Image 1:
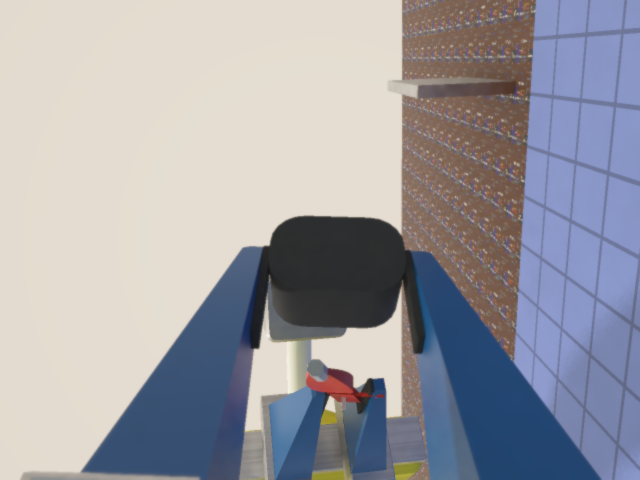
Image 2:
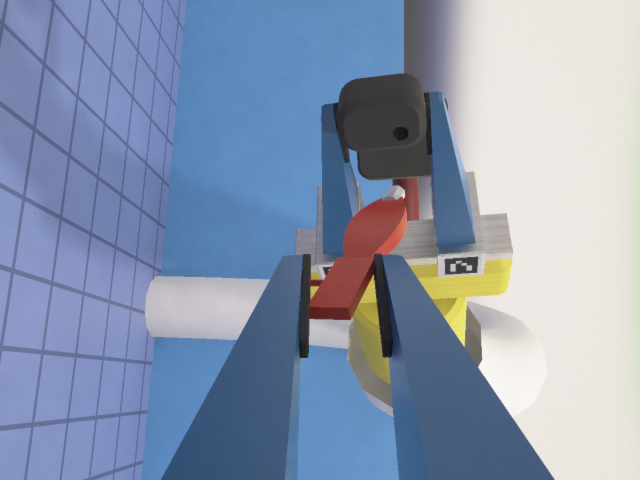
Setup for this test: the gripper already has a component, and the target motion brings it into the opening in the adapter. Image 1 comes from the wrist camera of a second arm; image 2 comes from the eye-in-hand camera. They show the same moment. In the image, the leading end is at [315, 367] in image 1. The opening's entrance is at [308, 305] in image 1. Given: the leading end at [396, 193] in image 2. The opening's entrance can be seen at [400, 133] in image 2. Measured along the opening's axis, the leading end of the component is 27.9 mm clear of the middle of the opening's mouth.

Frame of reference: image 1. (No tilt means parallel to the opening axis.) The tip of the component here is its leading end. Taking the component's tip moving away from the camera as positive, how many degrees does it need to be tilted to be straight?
14.6°

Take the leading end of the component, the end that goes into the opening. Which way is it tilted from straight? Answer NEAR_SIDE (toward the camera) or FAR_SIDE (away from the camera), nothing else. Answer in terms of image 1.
NEAR_SIDE

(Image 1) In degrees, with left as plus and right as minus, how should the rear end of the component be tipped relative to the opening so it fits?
+11.8°
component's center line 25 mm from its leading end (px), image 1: [332, 383]
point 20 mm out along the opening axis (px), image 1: [308, 349]
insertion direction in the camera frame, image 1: [0.02, -0.59, -0.80]
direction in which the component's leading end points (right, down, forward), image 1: [-0.19, -0.37, -0.91]
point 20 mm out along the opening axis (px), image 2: [402, 172]
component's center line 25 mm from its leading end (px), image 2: [373, 234]
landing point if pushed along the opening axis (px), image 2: [395, 137]
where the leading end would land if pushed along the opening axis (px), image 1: [316, 310]
